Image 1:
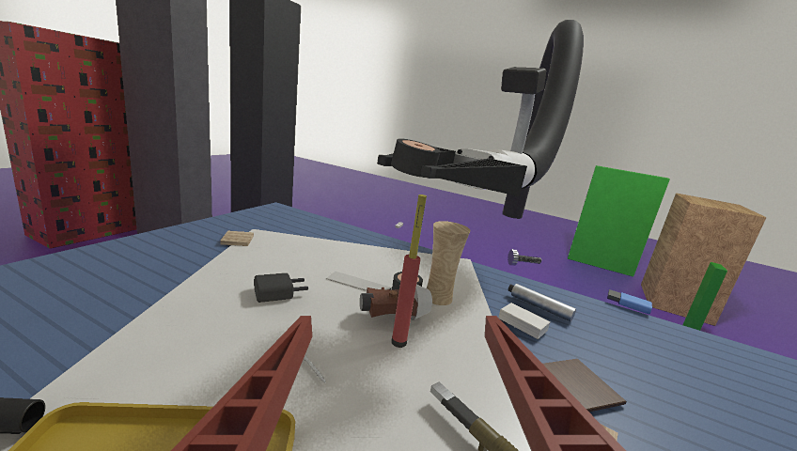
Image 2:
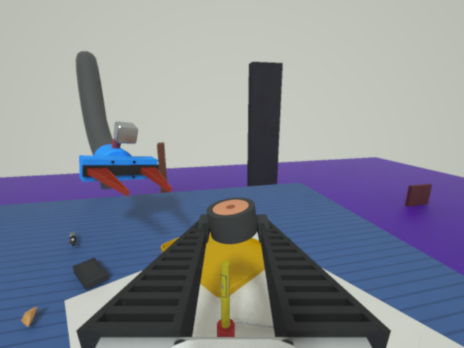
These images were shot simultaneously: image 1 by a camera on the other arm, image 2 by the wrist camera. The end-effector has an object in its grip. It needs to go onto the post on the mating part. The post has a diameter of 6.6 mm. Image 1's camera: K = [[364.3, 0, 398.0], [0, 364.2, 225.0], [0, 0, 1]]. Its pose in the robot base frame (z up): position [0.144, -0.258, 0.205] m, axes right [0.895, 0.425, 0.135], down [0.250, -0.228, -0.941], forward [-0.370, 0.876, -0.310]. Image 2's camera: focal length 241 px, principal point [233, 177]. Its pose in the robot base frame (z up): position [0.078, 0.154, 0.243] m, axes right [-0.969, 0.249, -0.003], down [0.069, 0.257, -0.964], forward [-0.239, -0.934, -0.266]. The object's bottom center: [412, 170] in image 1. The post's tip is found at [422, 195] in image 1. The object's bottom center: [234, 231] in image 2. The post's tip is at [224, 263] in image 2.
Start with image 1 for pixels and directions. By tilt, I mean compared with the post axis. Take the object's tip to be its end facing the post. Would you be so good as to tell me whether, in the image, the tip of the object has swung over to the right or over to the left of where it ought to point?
It has swung 7° over to the left.
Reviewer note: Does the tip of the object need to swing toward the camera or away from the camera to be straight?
The tip needs to swing 4° toward the camera.
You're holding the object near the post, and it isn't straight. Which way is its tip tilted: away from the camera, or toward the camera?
away
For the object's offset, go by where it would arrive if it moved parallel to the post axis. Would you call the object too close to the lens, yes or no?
Yes
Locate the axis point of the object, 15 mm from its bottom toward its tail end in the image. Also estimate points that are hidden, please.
[417, 151]
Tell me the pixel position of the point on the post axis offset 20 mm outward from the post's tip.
[426, 170]
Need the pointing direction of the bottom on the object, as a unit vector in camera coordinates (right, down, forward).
[-0.25, 0.89, 0.37]
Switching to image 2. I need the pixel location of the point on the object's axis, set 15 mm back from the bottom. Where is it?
[231, 212]
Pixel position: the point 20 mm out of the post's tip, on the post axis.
[224, 238]
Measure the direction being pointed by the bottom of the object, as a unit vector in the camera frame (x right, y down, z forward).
[0.14, 0.95, 0.28]
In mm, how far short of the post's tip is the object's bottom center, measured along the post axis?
19.5 mm
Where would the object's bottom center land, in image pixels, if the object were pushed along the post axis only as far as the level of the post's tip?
[234, 255]
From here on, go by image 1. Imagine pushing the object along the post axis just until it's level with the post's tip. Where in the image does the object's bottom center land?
[408, 194]
